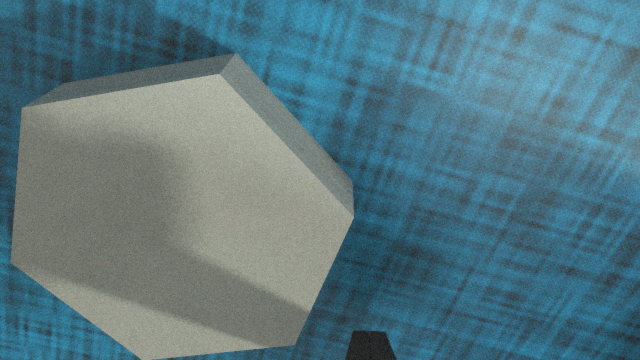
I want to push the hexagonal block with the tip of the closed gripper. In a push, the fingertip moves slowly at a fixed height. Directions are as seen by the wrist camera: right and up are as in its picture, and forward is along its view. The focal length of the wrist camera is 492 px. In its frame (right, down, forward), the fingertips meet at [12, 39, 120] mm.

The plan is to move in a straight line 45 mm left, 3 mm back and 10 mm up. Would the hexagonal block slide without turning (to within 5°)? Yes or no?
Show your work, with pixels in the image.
The push goes from [368, 341] to [180, 303].
In the image, it goes mostly left.
The center of mass is at [185, 220].
The push's line passes below the center of mass.
Pushing left, below the center of mass, turns it clockwise.
Answer: No
